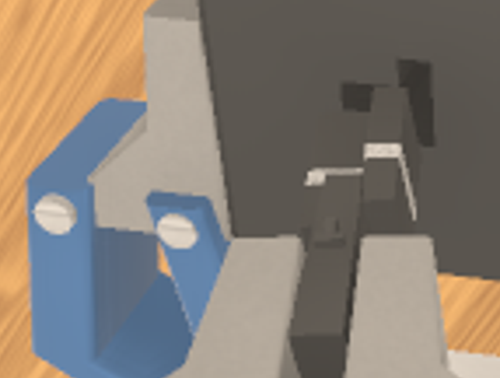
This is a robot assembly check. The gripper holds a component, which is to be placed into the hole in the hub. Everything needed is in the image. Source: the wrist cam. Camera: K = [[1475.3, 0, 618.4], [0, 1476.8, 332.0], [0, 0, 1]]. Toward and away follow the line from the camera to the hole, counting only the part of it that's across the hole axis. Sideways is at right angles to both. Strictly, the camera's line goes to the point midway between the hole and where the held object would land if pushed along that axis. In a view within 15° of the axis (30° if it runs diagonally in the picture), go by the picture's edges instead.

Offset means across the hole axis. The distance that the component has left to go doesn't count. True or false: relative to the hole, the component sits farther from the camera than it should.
True
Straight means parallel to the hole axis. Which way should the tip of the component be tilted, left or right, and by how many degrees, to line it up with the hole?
Right, 18 degrees
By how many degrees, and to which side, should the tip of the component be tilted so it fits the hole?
18° to the right
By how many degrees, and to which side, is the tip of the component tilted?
18° to the left
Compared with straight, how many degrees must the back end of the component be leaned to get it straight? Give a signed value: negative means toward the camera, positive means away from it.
-9°
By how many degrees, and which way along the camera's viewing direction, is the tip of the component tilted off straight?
9° toward the camera
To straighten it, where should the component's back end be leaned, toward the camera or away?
It should be leaned toward the camera.
